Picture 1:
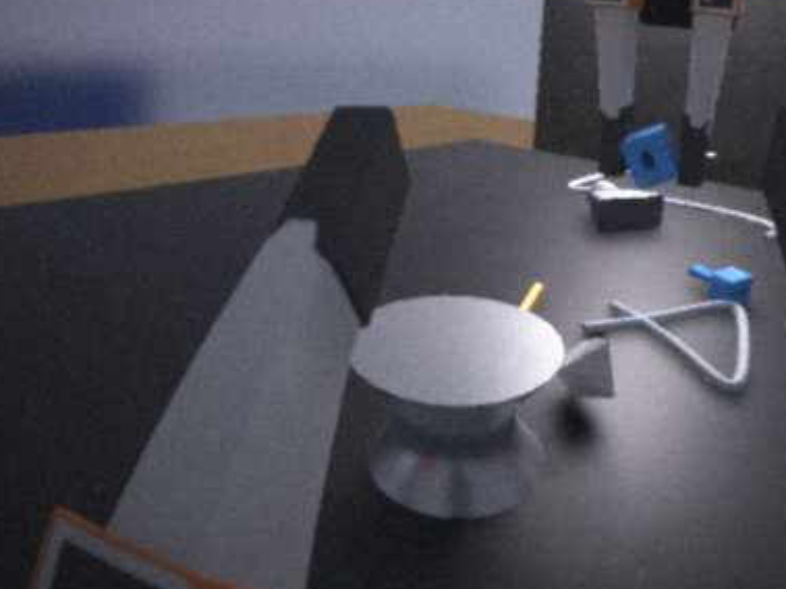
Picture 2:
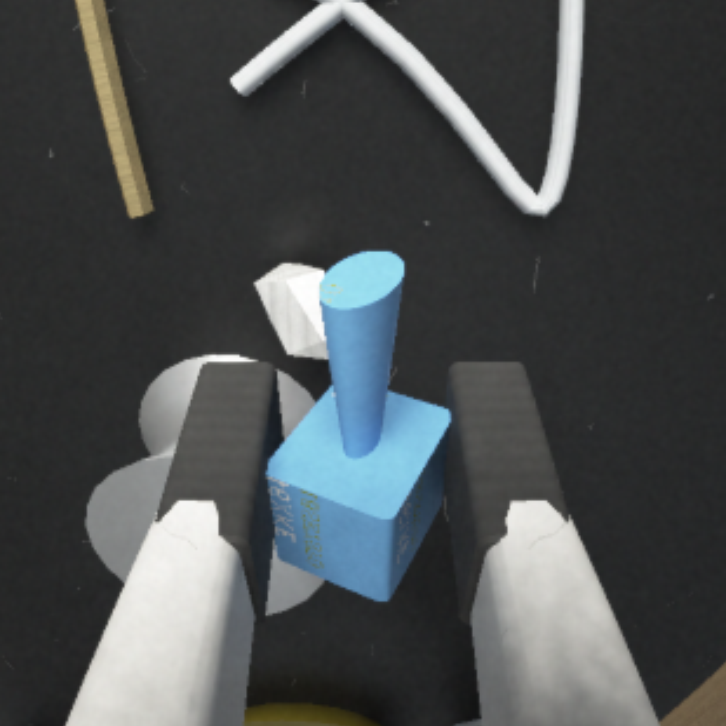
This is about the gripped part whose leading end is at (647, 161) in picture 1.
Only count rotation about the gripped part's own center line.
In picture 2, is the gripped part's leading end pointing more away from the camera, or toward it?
Away
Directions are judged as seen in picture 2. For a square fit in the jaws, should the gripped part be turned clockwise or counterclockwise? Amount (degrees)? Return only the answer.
Counterclockwise, 26°
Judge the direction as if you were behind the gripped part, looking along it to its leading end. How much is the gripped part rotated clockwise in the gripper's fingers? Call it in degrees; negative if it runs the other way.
26
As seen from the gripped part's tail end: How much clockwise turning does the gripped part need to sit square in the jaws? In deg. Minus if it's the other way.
-26
